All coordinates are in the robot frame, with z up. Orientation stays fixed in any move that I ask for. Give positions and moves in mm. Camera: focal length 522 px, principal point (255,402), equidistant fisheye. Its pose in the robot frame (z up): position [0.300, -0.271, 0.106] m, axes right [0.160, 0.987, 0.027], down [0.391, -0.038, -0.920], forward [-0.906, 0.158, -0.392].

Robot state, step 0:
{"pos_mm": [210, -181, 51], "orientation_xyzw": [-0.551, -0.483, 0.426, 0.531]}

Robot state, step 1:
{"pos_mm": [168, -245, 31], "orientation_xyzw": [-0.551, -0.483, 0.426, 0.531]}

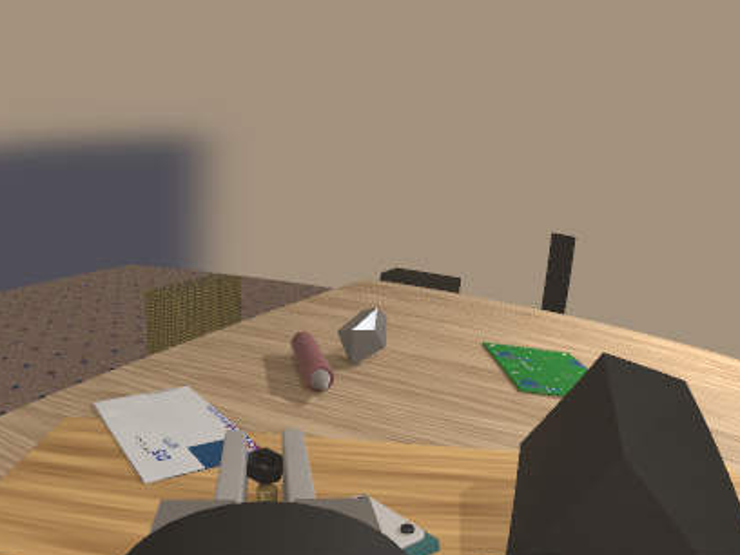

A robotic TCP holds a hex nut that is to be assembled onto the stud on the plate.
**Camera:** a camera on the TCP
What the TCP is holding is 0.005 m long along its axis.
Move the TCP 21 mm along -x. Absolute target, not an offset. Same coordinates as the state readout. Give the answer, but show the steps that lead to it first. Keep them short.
Now at [168, -245, 31]
Move by [-21, 0, 0]
x: 168 - 21 = 147
y: -245 + 0 = -245
z: 31 + 0 = 31
=> [147, -245, 31]
